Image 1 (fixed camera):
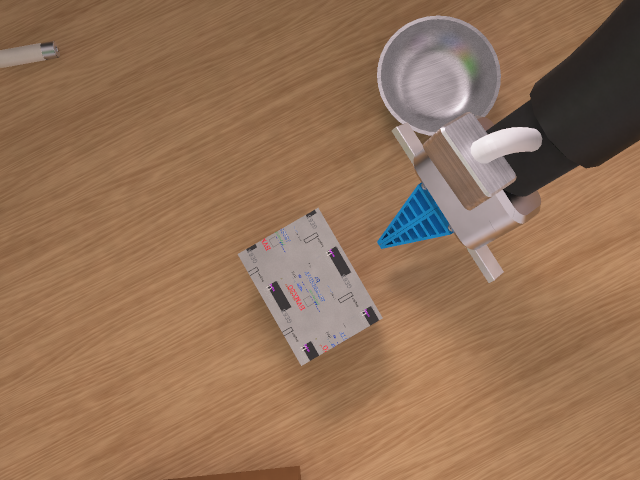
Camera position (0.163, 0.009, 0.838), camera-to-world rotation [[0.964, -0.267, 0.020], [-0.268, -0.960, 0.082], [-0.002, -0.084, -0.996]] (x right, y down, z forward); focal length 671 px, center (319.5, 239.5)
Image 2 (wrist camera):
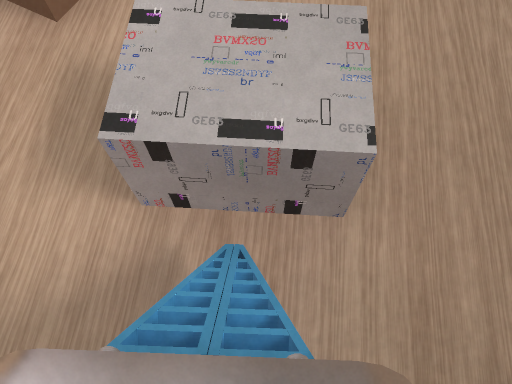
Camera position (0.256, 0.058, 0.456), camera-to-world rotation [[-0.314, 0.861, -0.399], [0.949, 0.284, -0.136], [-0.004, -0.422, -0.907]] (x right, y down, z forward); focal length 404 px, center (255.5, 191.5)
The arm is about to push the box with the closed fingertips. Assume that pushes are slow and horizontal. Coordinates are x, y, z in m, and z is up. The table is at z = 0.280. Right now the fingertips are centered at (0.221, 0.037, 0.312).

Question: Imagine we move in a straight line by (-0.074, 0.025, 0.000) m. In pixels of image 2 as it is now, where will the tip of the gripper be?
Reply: (345, 116)

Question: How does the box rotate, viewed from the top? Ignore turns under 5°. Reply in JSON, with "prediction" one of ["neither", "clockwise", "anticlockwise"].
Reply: {"prediction": "anticlockwise"}

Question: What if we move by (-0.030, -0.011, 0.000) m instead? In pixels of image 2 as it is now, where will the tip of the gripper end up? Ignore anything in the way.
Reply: (233, 180)

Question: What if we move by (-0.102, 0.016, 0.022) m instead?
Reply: (350, 26)

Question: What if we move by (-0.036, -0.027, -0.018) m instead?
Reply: (206, 177)

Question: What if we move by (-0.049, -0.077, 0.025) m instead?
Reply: (84, 61)

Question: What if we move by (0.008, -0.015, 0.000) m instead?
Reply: (188, 266)
